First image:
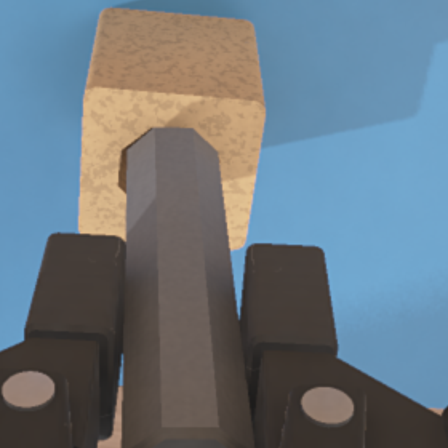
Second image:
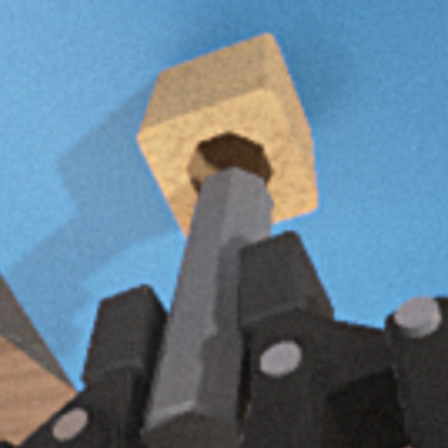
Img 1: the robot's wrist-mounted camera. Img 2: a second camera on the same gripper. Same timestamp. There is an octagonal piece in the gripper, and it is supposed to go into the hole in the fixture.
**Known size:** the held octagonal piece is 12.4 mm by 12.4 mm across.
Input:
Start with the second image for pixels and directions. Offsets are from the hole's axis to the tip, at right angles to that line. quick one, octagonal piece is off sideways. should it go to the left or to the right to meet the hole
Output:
to the left
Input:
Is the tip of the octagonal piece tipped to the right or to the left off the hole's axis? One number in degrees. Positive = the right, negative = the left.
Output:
2
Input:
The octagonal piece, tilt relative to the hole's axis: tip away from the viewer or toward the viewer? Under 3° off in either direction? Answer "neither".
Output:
neither
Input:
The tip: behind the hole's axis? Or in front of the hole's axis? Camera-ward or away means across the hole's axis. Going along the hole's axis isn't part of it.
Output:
Behind
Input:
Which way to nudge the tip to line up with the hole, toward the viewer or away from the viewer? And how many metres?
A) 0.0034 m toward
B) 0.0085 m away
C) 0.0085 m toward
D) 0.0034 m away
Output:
A
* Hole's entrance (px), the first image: [168, 173]
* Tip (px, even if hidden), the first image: [171, 164]
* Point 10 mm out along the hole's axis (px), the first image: [167, 210]
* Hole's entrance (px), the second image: [229, 171]
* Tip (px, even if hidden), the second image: [235, 199]
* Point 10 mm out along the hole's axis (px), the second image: [226, 199]
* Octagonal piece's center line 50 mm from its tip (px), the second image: [201, 405]
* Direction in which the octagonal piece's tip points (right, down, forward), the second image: [0.10, -0.57, 0.82]
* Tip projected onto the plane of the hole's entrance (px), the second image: [235, 189]
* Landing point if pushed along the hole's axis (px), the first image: [172, 150]
